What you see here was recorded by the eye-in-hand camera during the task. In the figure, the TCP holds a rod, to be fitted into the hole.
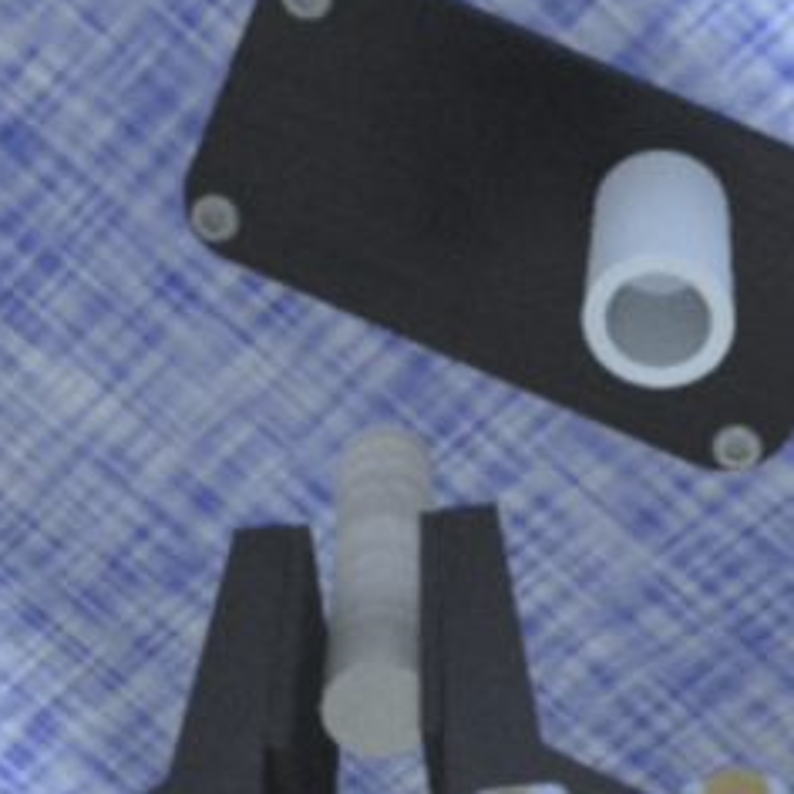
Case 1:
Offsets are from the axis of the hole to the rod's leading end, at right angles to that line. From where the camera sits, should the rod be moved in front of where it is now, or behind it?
in front
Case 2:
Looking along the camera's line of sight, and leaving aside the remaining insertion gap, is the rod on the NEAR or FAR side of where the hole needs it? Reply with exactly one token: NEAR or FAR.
FAR
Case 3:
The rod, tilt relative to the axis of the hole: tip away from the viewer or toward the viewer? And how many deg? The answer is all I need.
Away, 2 degrees
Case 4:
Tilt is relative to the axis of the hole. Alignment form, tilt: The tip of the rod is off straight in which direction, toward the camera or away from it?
The tip is off straight by 2° away from the camera.
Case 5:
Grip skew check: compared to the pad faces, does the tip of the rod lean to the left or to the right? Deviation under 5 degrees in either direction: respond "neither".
neither
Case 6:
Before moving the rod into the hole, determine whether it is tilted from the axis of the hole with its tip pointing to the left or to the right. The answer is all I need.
Left
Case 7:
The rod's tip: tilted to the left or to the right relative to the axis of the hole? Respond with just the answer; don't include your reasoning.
Left
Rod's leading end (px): (386, 464)
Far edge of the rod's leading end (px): (380, 504)
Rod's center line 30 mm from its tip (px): (380, 642)
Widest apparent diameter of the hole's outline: 107 px
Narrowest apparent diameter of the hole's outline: 94 px
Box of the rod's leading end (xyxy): [340, 424, 432, 504]
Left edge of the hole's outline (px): (605, 311)
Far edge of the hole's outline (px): (649, 367)
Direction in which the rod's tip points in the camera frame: [0.00, -0.32, 0.95]
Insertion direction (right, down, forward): [0.14, -0.33, 0.93]
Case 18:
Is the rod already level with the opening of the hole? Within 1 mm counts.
No
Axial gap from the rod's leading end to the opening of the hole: 4.3 mm
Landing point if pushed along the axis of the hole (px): (392, 443)
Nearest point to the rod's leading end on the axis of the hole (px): (657, 340)
